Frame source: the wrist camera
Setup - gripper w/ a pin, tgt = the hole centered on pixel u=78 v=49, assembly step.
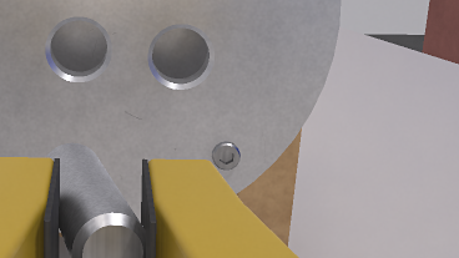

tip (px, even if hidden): x=70, y=171
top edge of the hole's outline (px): x=78, y=21
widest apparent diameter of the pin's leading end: 47 px
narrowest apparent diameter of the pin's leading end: 45 px
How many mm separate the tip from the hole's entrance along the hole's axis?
Hard to tell when looking along the axis: probably 31 to 51 mm. A look from the side would settle it.
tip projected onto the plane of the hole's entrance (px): x=77, y=105
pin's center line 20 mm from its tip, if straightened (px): x=64, y=217
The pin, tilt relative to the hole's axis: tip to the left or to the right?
left
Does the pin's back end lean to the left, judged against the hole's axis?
no
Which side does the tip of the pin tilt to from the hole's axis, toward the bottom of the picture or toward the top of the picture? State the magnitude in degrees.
3° down
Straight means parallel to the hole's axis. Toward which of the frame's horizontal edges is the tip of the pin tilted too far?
Toward the bottom edge
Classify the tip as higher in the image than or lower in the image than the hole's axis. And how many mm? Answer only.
10.9 mm lower
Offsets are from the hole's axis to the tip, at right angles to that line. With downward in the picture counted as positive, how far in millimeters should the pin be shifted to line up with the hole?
-10.9 mm
